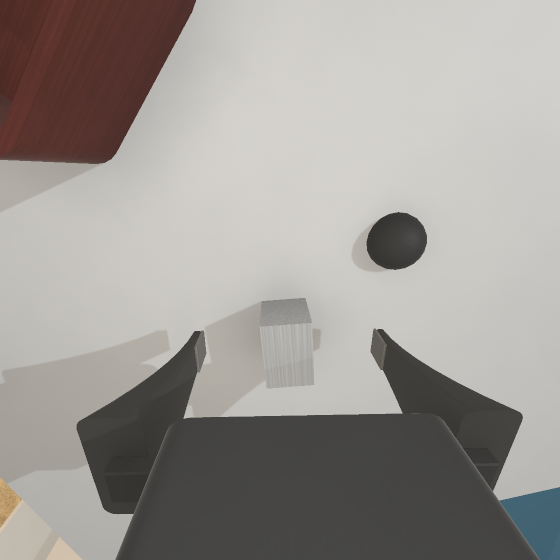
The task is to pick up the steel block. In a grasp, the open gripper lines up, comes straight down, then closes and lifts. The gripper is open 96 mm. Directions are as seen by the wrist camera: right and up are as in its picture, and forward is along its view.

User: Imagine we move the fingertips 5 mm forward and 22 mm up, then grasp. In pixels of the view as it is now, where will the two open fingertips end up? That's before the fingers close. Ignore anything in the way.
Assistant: [207, 302] and [368, 300]

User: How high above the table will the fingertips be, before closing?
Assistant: 14 mm

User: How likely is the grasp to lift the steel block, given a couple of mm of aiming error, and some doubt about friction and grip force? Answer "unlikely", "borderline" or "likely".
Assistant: borderline

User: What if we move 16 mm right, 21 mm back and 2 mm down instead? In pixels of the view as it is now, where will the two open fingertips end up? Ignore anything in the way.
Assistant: [226, 355] and [416, 352]

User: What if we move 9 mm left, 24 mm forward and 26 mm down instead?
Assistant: [201, 373] and [347, 371]

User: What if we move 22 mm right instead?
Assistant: [243, 341] and [408, 340]
